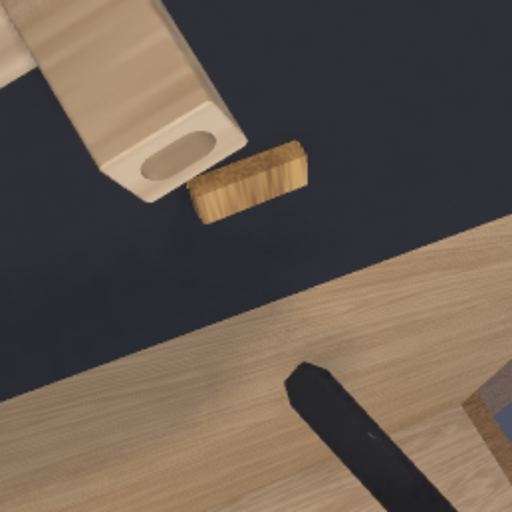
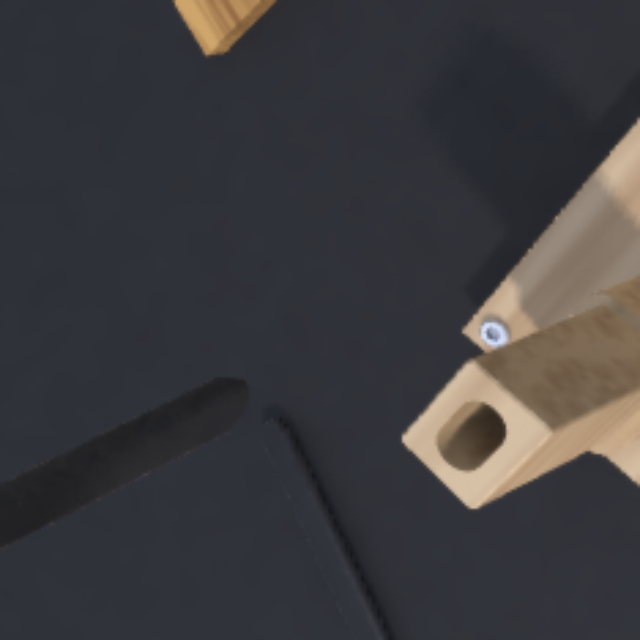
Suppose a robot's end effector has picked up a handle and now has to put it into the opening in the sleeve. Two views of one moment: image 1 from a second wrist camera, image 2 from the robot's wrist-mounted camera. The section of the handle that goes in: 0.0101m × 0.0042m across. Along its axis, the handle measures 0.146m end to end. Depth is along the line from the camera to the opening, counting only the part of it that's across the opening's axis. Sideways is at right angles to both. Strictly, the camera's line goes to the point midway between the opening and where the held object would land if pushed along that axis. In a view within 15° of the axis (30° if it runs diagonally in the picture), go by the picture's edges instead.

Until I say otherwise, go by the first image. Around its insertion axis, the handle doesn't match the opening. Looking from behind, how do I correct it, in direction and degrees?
Clockwise by 17°
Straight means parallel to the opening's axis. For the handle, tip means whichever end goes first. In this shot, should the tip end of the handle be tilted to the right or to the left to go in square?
It should be tilted to the right.
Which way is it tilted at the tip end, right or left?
left
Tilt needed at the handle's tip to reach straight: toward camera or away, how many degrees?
Toward, 2°
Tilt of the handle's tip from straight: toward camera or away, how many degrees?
Away, 2°
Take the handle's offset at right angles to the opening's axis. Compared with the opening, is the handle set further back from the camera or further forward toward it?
Further back
